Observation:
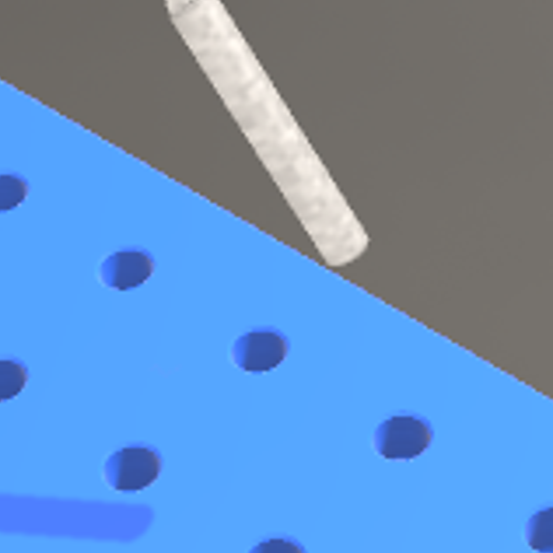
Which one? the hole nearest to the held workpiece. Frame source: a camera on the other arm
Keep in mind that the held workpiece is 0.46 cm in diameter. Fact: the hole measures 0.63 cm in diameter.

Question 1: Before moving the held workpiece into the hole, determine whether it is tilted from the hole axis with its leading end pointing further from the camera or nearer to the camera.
nearer
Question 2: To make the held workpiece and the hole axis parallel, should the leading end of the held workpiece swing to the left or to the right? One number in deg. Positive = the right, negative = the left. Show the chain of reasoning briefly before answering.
Leading end at (350, 254)
20 mm back along its center line: (238, 78)
If it were straight, that would be at (331, 96)
The difference has a component of 92.9 px to the left
At about 11.07 px/mm, that's 92.9 / 11.07 = 8.4 mm
Its tail end leans asin(8.4 / 20) = 25° that way, so its leading end points to the right
Answer: -25
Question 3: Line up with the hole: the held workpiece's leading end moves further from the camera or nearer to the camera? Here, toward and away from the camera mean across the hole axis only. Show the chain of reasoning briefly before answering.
Leading end at (350, 254), hole at (400, 435)
Gap along the axis ≈ 31.6 mm
Pushed straight in, it lands at (374, 458)
Its miss has a component of 19.8 px nearer to the camera
Scale that way ≈ 7.22 px/mm
Offset = 19.8 / 7.22 = 2.7 mm
Answer: further
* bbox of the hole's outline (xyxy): [372, 413, 429, 458]
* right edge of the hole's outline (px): (429, 432)
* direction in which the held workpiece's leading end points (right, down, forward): [0.51, 0.73, 0.46]
